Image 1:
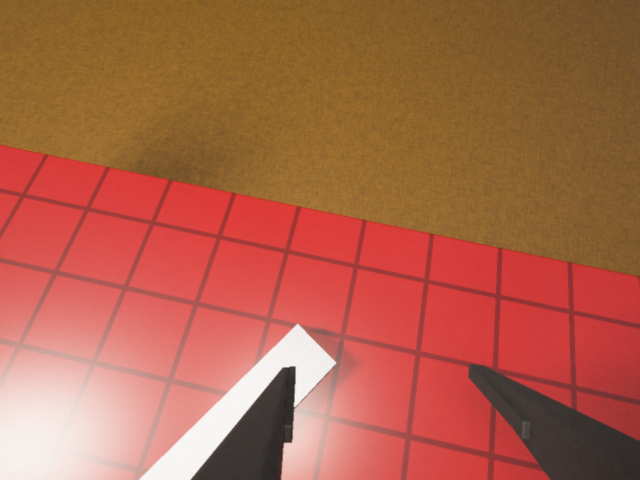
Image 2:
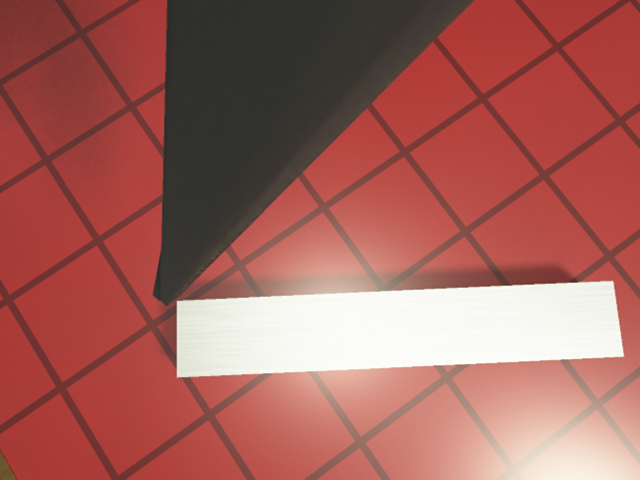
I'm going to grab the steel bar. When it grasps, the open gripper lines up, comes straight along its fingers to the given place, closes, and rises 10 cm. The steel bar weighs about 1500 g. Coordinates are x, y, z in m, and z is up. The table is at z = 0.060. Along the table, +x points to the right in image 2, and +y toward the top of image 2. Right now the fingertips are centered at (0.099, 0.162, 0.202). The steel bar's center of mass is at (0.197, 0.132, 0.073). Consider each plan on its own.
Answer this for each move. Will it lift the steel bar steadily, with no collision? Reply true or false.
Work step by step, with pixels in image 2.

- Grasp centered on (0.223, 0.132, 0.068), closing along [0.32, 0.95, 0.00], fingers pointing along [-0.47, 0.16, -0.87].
Open fingertips: (426, 388) and (461, 270)
Their height above the table: 0.008 m
Way in: clear.
The fingers overlap it by 0.023 m from their tips.
Width at the pads: 0.042 m
Once gripped, the pads press on it about 20° from head-on.
Weight: about 1500 g
Center of mass: (394, 328)
That's more twist than the pads can resist.
Answer: false

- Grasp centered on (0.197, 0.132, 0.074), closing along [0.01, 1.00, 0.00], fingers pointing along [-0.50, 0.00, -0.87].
Open fingertips: (396, 393) and (393, 266)
Their height above the table: 0.014 m
Way in: clear.
The fingers overlap it by 0.016 m from their tips.
Width at the pads: 0.034 m
Once gripped, the pads press on it head-on.
Weight: about 1500 g
Center of mass: (394, 328)
The pads can hold that.
Answer: true

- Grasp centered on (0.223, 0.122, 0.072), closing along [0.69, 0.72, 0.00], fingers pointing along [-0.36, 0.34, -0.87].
Open fingertips: (405, 395) and (487, 302)
Their height above the table: 0.012 m
Way in: a finger hits the steel bar at (516, 316).
Answer: false

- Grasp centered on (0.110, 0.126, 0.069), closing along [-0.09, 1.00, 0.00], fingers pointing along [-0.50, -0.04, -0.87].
Open fingertips: (212, 278) and (219, 403)
Their height above the table: 0.009 m
Way in: clear.
The fingers overlap it by 0.022 m from their tips.
Width at the pads: 0.034 m
Once gripped, the pads press on it head-on.
Weight: about 1500 g
Center of mass: (394, 328)
That's more twist than the pads can resist.
Answer: false

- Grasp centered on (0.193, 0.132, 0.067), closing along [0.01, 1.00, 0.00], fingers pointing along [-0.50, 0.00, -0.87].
Open fingertips: (386, 391) and (384, 267)
Their height above the table: 0.007 m
Way in: clear.
The fingers overlap it by 0.024 m from their tips.
Width at the pads: 0.035 m
Once gripped, the pads press on it head-on.
Weight: about 1500 g
Center of mass: (394, 328)
The pads can hold that.
Answer: true
